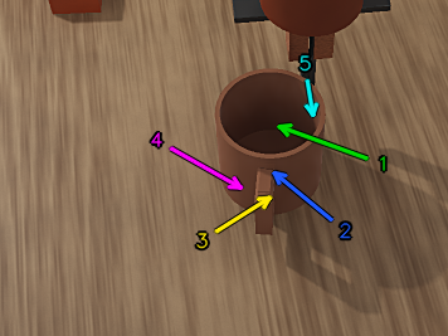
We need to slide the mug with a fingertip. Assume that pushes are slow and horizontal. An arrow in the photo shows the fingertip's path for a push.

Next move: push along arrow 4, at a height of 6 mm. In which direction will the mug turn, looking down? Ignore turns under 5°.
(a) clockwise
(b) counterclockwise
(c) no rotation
b
